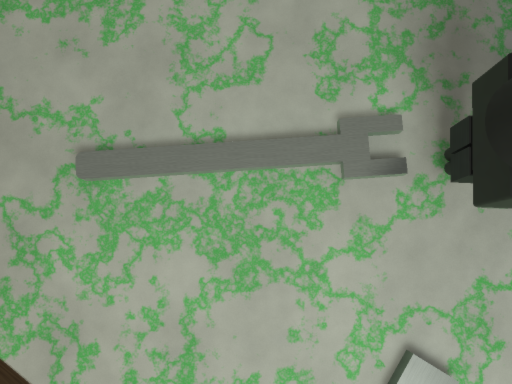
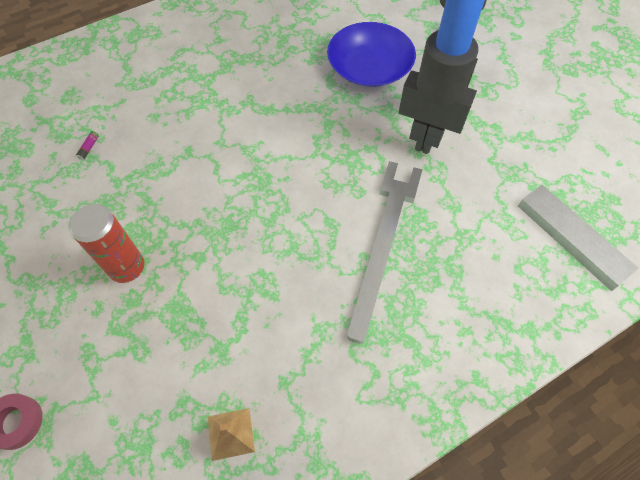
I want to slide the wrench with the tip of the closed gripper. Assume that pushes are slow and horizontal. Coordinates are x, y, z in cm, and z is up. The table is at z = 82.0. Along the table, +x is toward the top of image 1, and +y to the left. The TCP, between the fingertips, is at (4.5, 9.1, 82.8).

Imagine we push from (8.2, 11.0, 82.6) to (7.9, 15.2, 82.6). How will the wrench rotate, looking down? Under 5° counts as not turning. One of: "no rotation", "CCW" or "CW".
no rotation
